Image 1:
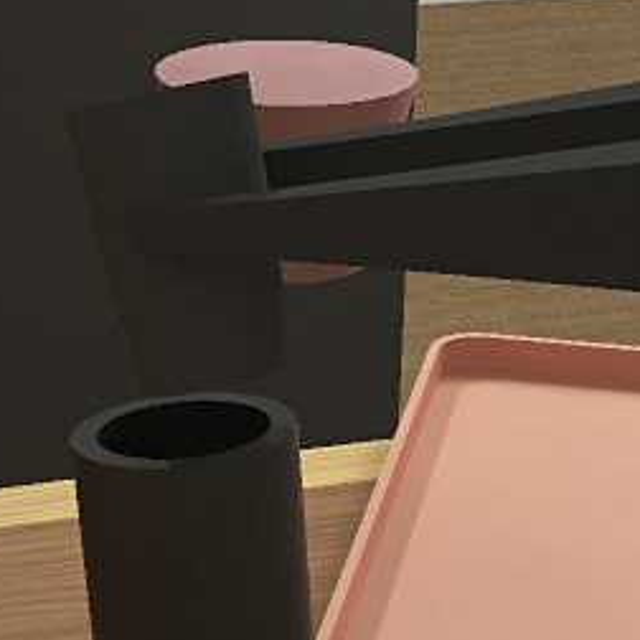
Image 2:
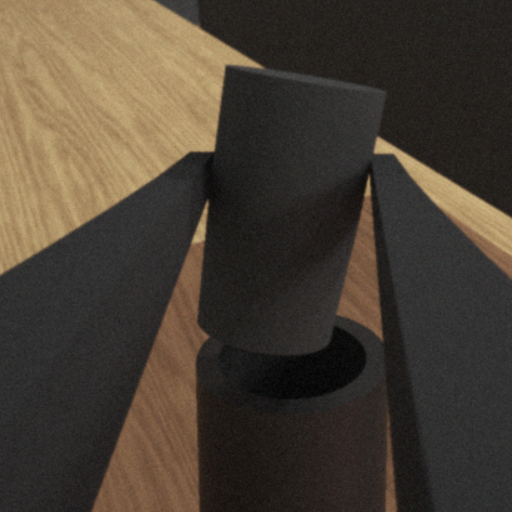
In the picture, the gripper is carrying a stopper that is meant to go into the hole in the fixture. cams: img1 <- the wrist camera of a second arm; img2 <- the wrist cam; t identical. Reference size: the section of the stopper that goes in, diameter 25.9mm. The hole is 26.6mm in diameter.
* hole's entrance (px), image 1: x=183, y=428
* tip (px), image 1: x=218, y=378
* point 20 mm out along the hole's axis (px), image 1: x=171, y=301
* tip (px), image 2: x=264, y=327
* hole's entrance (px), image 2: x=292, y=355
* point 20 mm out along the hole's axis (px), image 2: x=292, y=250
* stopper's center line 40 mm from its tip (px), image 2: x=303, y=94
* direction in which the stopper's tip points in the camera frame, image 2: [-0.17, 0.99, 0.02]
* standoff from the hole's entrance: 9 mm
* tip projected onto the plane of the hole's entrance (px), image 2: x=264, y=377
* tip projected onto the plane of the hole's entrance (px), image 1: x=223, y=437
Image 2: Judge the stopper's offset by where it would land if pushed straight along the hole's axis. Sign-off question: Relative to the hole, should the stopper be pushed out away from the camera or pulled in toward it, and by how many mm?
Out away from the camera, 7 mm
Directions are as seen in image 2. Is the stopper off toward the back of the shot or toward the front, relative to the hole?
Toward the front
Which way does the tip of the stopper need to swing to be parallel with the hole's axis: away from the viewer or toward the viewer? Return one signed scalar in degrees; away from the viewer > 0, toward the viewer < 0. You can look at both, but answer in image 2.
9
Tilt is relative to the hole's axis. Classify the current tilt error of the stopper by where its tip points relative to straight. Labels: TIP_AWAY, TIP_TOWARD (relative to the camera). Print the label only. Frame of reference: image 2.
TIP_TOWARD
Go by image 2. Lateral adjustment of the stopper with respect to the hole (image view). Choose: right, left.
Right
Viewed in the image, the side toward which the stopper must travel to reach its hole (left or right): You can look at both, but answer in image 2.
Right
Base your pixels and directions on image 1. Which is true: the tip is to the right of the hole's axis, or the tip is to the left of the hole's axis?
right
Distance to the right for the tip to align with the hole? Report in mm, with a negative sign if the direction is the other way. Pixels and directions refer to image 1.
-6
